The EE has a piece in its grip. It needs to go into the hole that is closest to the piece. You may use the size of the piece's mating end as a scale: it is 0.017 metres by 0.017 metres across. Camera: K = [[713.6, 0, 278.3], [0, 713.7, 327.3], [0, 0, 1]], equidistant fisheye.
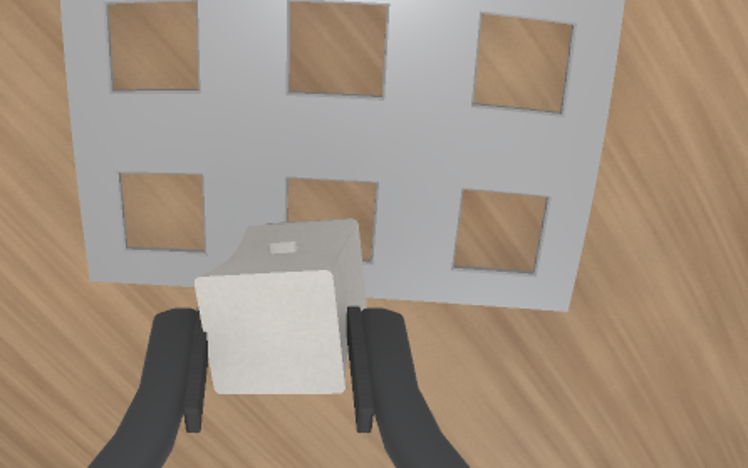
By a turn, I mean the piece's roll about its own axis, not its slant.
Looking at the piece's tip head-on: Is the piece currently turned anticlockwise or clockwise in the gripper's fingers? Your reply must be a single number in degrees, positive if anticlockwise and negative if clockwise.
-7.9

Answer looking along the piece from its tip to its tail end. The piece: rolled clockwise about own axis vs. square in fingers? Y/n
Yes

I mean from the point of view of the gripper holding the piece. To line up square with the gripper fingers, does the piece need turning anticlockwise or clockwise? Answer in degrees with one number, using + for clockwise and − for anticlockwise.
7.9

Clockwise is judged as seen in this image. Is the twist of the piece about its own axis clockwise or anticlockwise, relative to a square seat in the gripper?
Anticlockwise
